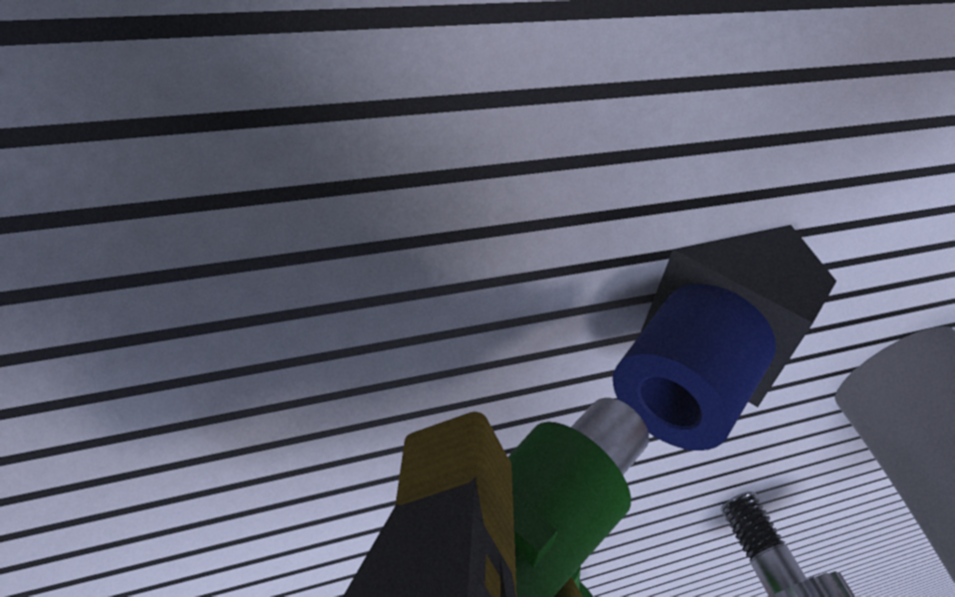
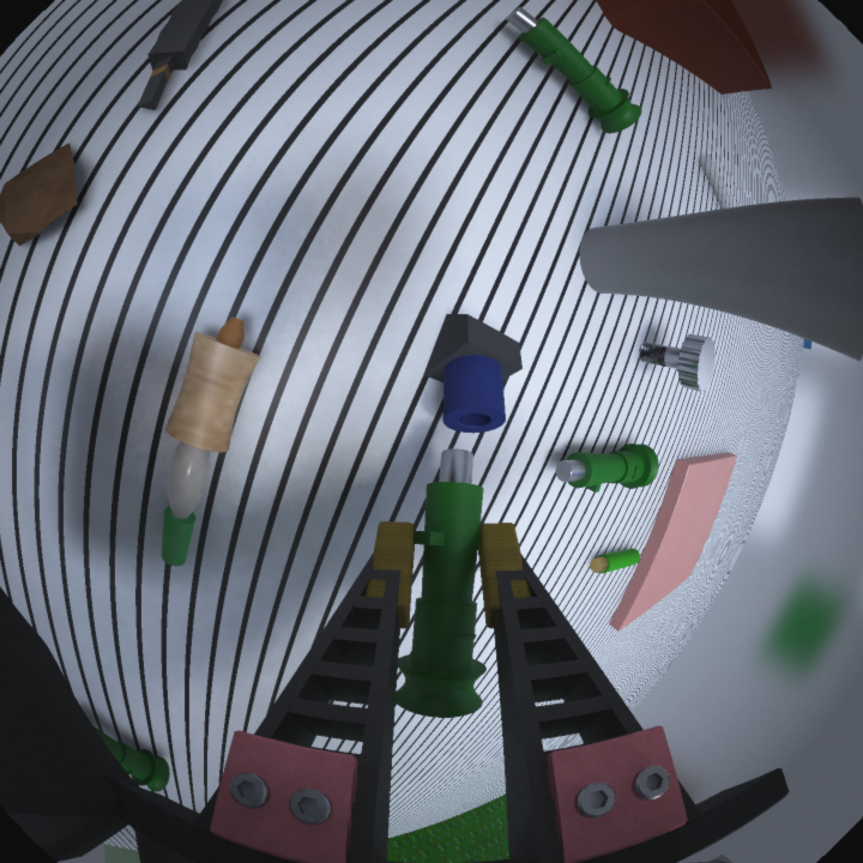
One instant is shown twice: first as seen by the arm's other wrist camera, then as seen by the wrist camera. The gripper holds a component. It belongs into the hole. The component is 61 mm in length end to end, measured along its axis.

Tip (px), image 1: (621, 423)
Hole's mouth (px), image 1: (668, 403)
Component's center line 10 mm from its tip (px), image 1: (571, 479)
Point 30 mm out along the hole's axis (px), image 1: (541, 595)
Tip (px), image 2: (457, 453)
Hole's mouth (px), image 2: (474, 420)
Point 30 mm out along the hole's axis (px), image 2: (476, 540)
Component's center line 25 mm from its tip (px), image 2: (450, 555)
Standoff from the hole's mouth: 8.5 mm
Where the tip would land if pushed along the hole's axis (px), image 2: (457, 421)
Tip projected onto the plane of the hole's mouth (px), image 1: (654, 376)
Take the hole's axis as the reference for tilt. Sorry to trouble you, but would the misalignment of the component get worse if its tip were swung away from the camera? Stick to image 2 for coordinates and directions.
No
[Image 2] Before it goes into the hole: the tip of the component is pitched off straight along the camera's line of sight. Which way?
Toward the lens
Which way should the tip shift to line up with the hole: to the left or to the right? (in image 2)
Right
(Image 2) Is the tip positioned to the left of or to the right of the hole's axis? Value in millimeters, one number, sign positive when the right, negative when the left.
-4.5
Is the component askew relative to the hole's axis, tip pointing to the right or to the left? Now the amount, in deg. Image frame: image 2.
Right, 4.0°
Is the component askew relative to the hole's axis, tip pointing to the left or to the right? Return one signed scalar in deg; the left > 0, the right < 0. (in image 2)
-4.0
